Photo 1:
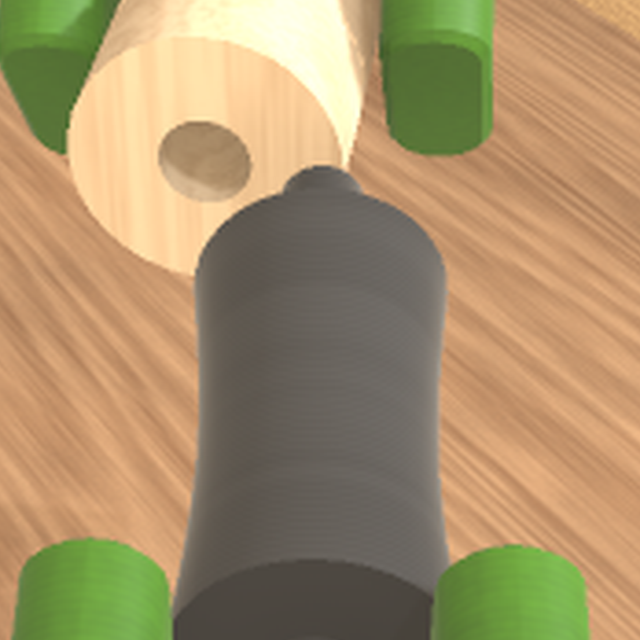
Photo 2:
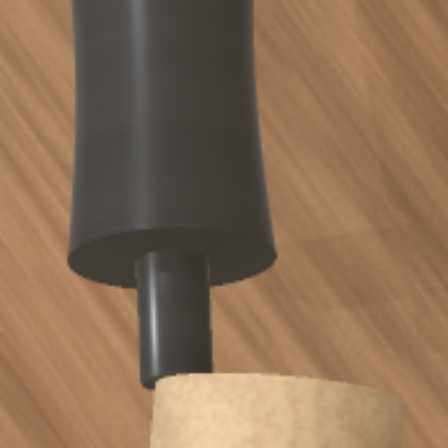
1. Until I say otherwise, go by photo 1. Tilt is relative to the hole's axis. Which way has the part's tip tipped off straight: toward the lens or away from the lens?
Toward the lens, by 2°.

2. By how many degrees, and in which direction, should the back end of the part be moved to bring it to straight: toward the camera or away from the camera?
2°, toward the camera

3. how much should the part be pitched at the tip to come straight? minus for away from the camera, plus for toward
-2°

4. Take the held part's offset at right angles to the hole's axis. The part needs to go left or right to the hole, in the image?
Left

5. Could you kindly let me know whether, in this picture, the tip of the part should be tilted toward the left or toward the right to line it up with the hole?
The tip should be tilted toward the right.
